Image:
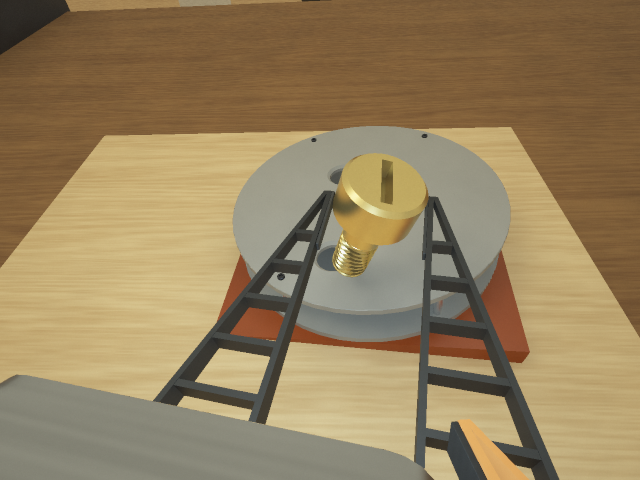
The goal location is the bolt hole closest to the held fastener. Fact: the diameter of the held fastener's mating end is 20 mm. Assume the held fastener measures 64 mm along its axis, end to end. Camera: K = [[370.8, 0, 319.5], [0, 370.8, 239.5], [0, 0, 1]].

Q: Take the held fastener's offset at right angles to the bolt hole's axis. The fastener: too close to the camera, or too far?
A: Too close

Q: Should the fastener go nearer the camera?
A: No

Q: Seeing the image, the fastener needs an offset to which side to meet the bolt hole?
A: The left

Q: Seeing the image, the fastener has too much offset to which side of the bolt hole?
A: The right

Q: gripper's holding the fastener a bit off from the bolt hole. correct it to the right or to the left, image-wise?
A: to the left

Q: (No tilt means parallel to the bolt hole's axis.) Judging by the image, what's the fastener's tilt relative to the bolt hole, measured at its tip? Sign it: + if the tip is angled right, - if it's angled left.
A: -17°

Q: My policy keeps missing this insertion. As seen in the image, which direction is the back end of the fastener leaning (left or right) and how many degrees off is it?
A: Right, 17 degrees

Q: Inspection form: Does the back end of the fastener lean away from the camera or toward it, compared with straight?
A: The back end leans 8° toward the camera.

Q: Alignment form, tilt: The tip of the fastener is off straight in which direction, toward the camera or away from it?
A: The tip is off straight by 8° away from the camera.

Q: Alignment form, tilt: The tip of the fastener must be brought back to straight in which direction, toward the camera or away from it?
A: The tip must be brought back 8° toward the camera.
